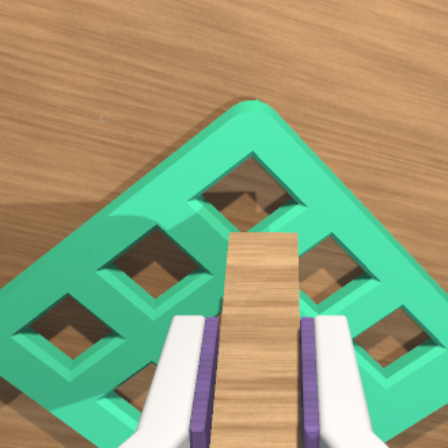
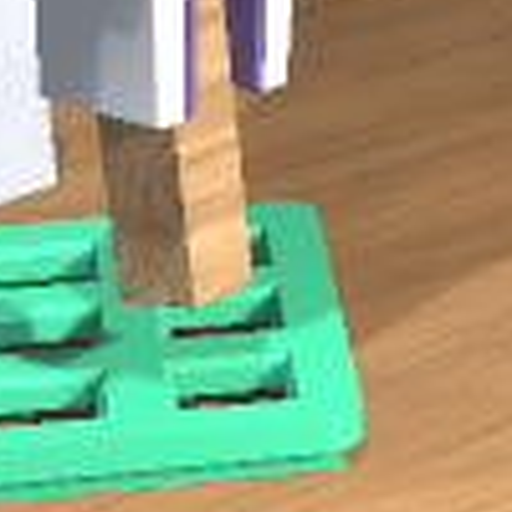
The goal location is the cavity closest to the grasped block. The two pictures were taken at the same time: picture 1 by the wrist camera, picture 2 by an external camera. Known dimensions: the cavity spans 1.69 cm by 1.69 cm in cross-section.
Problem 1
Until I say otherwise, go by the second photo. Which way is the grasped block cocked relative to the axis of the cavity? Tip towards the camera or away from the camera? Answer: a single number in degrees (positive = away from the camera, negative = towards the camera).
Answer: -6

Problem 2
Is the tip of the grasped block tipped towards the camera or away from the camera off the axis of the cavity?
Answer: Towards

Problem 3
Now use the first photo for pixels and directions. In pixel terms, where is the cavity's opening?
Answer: (247, 204)

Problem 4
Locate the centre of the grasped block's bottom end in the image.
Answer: (263, 257)

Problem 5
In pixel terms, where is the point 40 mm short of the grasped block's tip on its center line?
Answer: (259, 405)

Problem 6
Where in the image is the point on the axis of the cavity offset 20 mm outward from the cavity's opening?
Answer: (250, 255)

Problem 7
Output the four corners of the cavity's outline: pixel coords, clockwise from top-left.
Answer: (195, 202), (251, 159), (299, 207), (243, 247)

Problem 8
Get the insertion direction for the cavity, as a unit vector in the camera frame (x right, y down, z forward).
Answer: [-0.07, -0.44, 0.89]

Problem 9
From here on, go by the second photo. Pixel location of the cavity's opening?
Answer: (229, 380)

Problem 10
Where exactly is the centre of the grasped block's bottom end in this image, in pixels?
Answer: (186, 293)

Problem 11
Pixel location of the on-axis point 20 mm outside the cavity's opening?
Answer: (218, 258)

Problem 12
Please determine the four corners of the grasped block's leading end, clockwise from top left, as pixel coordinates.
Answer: (123, 301), (178, 277), (248, 285), (194, 309)

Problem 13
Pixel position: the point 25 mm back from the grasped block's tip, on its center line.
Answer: (168, 131)

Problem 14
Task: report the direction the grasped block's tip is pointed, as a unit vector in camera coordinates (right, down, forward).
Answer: [0.06, 0.93, 0.36]

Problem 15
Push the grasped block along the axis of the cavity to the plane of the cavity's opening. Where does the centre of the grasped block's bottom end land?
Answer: (195, 382)

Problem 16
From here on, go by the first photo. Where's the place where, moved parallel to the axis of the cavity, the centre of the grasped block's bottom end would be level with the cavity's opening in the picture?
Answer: (261, 220)
